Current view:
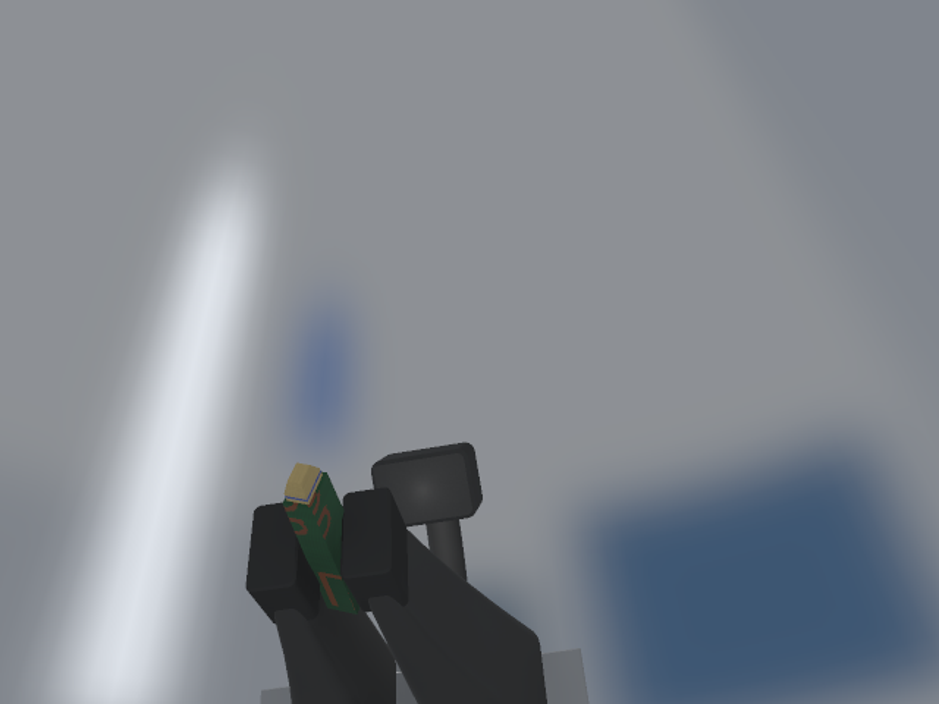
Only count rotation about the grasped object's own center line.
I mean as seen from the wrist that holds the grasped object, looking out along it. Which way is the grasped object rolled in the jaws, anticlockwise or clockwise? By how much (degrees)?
19° anticlockwise
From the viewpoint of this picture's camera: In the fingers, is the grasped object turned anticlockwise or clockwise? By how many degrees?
19° clockwise
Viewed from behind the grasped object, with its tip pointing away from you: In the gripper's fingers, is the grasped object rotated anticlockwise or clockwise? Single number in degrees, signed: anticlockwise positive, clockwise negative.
+19
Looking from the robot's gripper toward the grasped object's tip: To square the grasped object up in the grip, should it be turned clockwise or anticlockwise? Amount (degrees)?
19° clockwise
